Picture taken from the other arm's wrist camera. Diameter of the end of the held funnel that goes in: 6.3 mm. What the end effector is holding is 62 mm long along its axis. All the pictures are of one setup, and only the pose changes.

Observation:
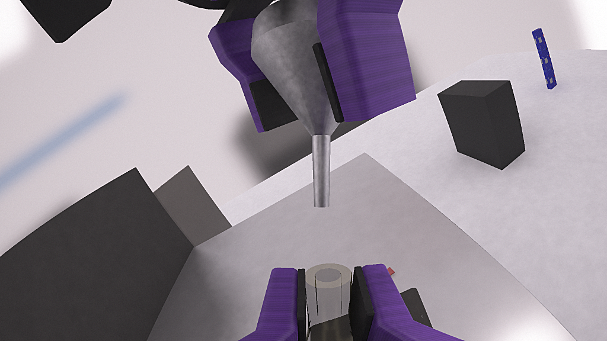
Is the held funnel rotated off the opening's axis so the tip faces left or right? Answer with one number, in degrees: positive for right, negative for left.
-4
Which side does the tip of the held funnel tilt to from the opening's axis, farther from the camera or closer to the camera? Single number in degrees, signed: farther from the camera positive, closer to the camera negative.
-9
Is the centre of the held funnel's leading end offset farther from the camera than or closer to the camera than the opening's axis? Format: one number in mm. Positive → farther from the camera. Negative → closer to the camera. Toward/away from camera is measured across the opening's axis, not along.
12.0

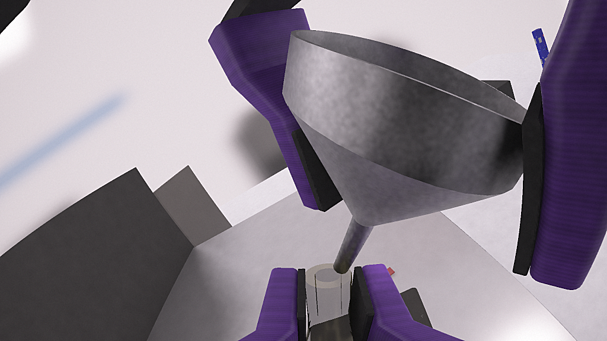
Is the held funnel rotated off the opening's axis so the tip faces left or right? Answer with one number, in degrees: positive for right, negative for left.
-16
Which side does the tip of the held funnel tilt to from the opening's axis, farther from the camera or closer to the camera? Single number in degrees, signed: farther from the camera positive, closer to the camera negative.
27
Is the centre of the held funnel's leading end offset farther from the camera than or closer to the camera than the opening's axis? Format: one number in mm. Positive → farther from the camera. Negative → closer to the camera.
1.7

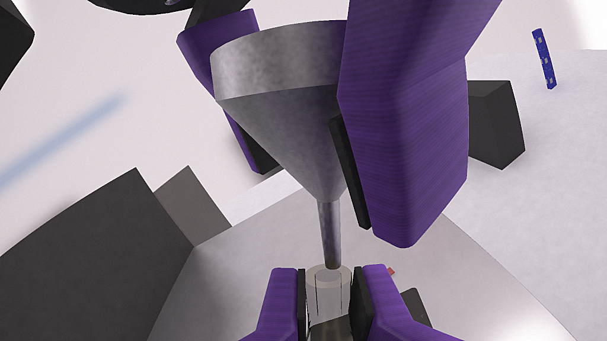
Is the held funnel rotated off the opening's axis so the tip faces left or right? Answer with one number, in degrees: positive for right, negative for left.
1
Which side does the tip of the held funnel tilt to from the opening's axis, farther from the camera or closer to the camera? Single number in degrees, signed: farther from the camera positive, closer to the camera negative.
10
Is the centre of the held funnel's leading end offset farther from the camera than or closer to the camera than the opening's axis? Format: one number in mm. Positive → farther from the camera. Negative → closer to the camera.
1.3

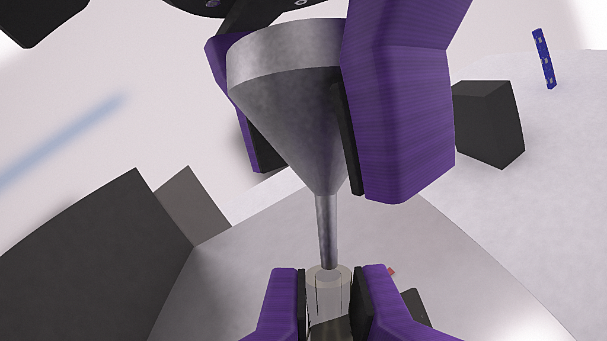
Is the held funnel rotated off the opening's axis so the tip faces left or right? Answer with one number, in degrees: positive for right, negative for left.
0
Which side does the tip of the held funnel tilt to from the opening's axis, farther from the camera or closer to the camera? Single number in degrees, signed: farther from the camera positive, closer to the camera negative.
0
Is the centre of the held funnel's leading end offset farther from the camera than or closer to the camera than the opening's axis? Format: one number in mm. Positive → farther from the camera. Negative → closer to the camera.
0.5

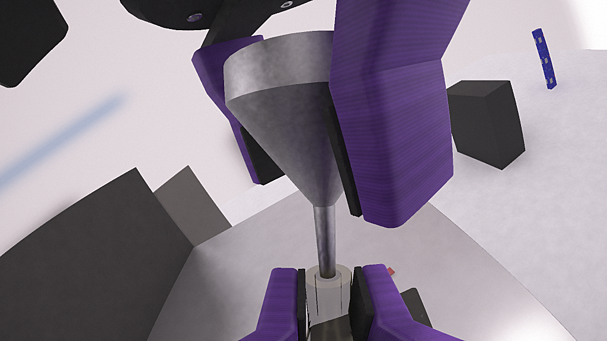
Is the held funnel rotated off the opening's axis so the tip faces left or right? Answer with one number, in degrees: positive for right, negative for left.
0
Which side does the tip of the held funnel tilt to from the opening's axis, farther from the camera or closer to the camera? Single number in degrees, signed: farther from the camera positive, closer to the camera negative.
0
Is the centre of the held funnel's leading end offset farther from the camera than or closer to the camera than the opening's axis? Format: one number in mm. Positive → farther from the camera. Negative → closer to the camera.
0.0
